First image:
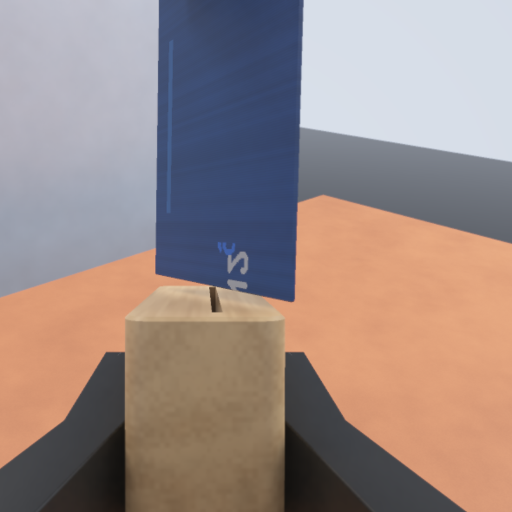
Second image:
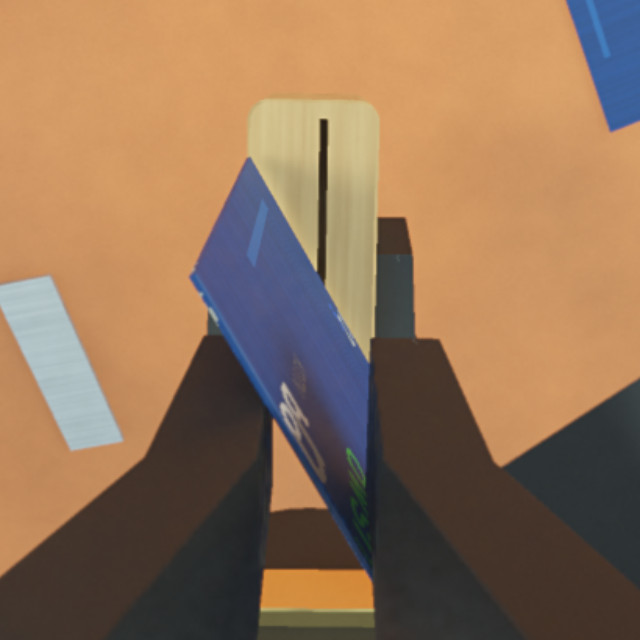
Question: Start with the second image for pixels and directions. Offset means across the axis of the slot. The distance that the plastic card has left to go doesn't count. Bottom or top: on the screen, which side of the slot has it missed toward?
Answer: bottom
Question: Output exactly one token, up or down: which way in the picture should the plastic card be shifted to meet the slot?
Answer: up
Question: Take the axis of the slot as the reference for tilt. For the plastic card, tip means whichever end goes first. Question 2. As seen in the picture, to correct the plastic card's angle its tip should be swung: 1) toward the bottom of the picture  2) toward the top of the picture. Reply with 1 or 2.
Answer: 1
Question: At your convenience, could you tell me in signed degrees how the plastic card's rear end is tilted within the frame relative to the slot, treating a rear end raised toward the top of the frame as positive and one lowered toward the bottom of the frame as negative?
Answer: -2°
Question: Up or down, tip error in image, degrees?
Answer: Up 2°
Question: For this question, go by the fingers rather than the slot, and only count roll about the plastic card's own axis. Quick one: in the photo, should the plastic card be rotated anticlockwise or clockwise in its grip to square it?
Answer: It should be rotated clockwise in its grip.
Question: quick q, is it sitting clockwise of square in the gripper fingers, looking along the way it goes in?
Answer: no
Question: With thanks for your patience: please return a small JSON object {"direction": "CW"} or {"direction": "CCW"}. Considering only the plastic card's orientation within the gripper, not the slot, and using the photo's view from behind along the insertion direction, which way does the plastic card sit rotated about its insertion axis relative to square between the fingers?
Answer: {"direction": "CCW"}
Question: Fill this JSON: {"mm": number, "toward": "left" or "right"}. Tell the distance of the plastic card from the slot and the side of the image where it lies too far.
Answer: {"mm": 1.0, "toward": "left"}
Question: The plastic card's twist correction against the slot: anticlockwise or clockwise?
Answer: The twist correction is clockwise.
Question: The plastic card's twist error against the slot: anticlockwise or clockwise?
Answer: The twist error is anticlockwise.
